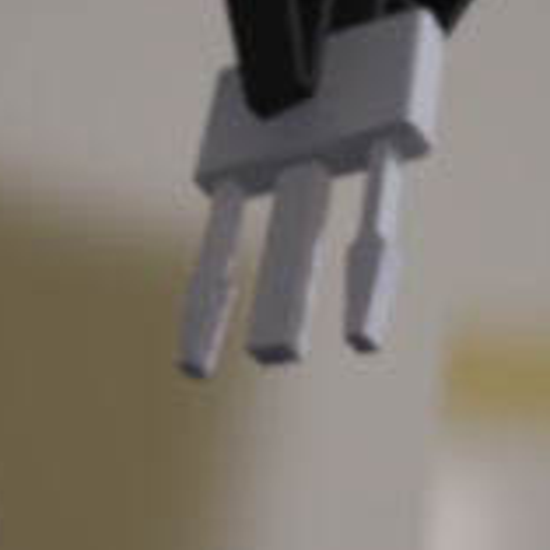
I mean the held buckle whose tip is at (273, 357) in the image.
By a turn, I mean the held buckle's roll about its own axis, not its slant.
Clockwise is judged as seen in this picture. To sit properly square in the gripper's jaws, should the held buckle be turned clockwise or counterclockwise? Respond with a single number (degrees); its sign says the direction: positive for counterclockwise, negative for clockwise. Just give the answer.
8.9
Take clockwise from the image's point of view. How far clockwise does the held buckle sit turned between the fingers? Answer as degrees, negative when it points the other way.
8.9
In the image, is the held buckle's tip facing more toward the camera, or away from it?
Toward
